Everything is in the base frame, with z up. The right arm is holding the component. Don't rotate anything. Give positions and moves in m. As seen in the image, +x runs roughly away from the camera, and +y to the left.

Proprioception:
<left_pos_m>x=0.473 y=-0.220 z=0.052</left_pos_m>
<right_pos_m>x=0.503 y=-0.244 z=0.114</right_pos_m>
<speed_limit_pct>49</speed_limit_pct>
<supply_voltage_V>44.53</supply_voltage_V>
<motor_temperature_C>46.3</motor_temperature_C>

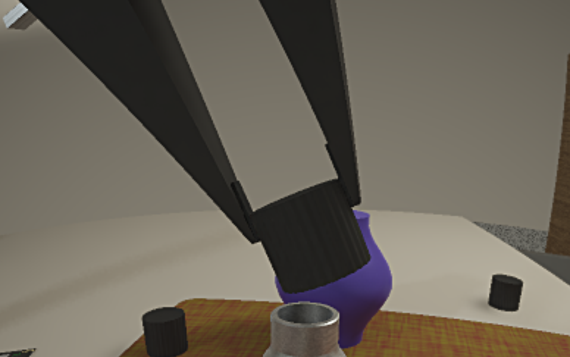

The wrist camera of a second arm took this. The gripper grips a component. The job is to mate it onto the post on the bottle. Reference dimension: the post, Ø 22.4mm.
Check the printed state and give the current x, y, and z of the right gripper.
x=0.503 y=-0.244 z=0.114
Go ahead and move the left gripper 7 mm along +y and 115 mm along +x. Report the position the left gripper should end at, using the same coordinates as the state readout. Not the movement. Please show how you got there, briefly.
Now at x=0.473 y=-0.220 z=0.052
Move by x=0.115 y=0.007 z=0.000
x: 0.473 + 0.115 = 0.588
y: -0.220 + 0.007 = -0.213
z: 0.052 + 0.000 = 0.052
Answer: x=0.588 y=-0.213 z=0.052
